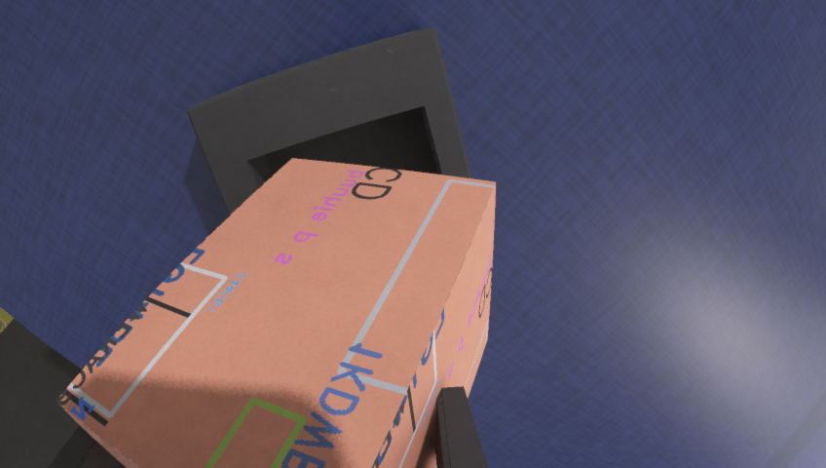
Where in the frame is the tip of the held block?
(395, 254)

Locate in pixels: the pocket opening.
(360, 215)

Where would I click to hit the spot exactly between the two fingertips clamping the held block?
(279, 423)

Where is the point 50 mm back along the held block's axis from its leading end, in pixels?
(300, 411)

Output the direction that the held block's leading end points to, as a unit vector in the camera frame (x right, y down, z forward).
[0.35, -0.59, 0.73]

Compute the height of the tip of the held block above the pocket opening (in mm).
22.0 mm

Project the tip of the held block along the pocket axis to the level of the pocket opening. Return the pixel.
(391, 219)

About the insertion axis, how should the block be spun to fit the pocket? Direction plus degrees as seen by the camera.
CCW 12.3°

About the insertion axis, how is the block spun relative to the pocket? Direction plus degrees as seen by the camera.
CW 12.3°

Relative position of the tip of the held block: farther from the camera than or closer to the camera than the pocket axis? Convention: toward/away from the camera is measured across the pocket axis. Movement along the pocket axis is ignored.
Farther

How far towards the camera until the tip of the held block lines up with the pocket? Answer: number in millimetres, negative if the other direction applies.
1.8

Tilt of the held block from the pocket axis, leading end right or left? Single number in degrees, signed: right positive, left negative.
25.4

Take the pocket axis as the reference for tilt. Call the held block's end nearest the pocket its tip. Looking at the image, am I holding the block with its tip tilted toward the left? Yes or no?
No

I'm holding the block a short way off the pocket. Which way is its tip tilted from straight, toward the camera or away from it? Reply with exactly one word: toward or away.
toward

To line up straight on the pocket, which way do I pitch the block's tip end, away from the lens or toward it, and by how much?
Away from the lens, 13.5°

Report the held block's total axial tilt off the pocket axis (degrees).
28.5°
